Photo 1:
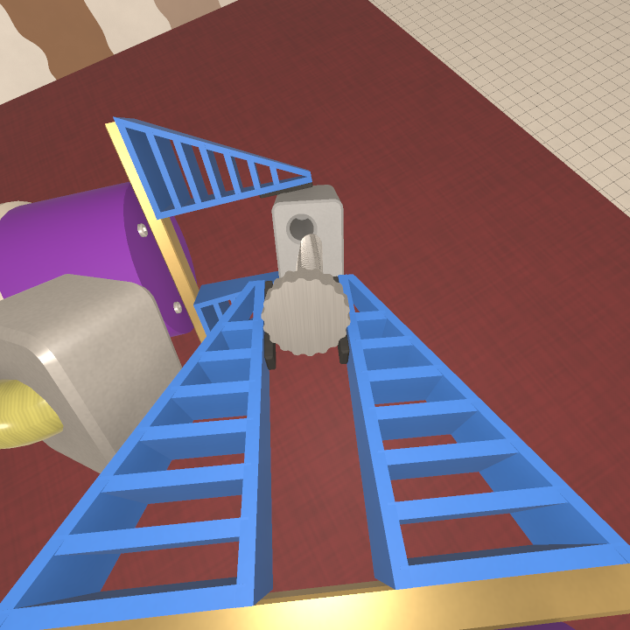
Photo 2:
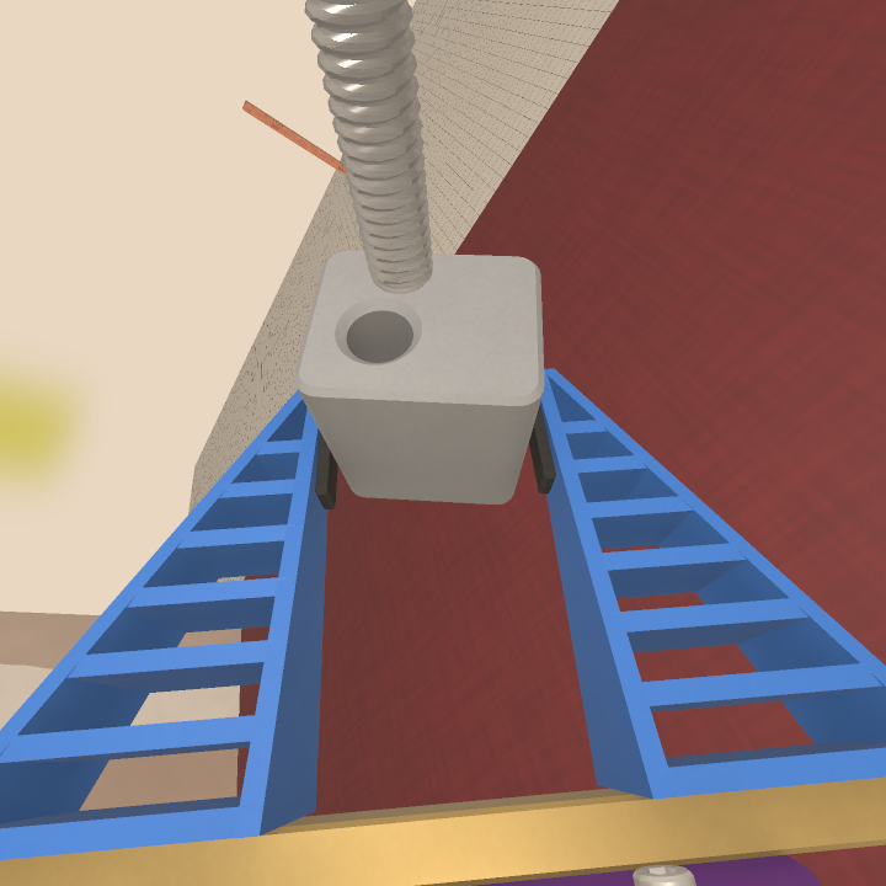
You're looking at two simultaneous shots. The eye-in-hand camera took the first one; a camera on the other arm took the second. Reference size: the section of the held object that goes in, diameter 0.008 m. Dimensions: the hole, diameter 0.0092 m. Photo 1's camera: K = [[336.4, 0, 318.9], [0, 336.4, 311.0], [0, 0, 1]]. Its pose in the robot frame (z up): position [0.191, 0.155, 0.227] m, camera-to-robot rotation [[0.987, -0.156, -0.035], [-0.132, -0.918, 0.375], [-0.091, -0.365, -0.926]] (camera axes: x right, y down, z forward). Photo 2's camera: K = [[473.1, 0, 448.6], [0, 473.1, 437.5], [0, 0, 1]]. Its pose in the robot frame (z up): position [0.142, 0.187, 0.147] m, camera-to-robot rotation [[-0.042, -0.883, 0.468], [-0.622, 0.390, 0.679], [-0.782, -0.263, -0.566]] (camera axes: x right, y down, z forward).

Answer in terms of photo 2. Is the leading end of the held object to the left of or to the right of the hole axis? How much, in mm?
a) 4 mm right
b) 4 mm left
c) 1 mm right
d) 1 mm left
a

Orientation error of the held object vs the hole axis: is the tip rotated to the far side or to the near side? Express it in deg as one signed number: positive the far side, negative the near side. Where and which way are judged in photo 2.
2

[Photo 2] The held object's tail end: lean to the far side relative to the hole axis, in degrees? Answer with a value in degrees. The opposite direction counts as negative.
-2

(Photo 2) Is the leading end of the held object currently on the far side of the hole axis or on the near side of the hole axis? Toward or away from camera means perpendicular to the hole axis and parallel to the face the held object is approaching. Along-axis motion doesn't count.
Far side

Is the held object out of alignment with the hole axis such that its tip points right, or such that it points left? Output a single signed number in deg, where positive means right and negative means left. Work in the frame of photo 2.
1

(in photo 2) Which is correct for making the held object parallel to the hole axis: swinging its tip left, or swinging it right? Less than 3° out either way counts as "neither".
neither
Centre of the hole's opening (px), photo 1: (301, 229)
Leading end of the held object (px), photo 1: (311, 244)
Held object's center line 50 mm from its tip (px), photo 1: (306, 307)
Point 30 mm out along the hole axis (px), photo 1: (301, 256)
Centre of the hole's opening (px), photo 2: (378, 329)
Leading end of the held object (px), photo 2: (401, 271)
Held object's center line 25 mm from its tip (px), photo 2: (361, 25)
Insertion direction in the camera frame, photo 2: [0.02, 0.47, 0.88]
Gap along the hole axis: 7 mm
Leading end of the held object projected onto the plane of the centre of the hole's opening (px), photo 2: (407, 312)
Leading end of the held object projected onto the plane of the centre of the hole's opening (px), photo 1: (310, 238)
